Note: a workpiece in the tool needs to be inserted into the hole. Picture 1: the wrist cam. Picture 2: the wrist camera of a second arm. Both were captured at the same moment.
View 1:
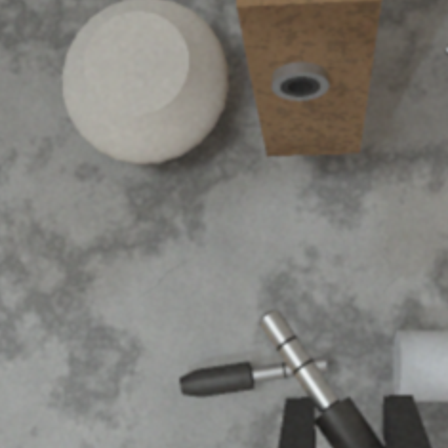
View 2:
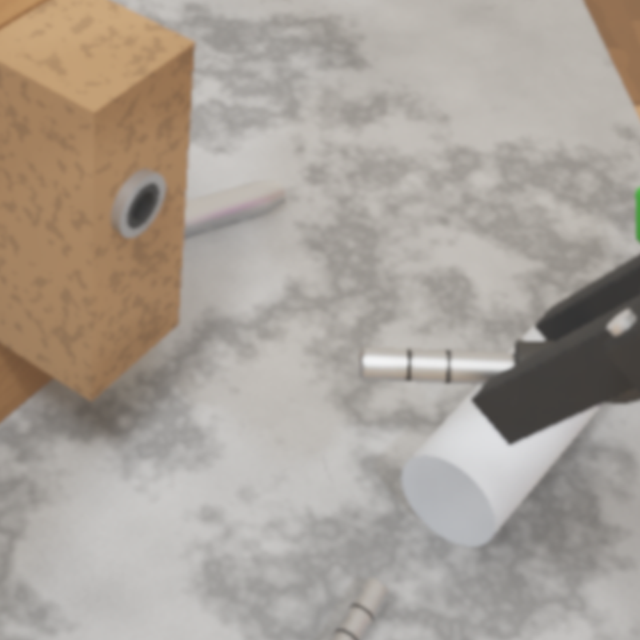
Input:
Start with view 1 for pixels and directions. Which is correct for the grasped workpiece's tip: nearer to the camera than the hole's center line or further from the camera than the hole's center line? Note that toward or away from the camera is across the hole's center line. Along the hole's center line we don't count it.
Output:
nearer
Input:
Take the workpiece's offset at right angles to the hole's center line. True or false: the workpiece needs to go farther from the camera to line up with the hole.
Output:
True
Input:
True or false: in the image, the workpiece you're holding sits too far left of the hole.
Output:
True
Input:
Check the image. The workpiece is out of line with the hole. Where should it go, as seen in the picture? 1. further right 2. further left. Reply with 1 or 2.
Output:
1
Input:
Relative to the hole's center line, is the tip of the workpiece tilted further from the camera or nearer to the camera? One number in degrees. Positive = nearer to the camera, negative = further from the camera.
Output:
-7
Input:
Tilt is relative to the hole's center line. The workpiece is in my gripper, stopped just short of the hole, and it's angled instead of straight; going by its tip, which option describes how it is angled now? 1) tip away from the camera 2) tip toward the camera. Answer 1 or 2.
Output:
1
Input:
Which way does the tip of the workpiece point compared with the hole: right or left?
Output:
Left
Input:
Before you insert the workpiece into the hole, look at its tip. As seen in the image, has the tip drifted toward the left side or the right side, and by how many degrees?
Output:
The left side, 33 degrees
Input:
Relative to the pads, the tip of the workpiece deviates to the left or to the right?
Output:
left
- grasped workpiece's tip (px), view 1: [267, 314]
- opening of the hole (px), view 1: [300, 86]
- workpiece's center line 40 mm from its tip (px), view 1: [353, 441]
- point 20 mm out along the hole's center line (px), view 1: [301, 159]
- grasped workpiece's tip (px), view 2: [358, 363]
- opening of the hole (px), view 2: [143, 206]
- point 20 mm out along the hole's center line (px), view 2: [216, 247]
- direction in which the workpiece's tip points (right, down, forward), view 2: [-1.00, -0.03, 0.06]
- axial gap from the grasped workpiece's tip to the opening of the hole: 61.9 mm
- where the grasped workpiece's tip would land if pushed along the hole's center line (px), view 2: [113, 221]
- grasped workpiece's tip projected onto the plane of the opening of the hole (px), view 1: [263, 84]
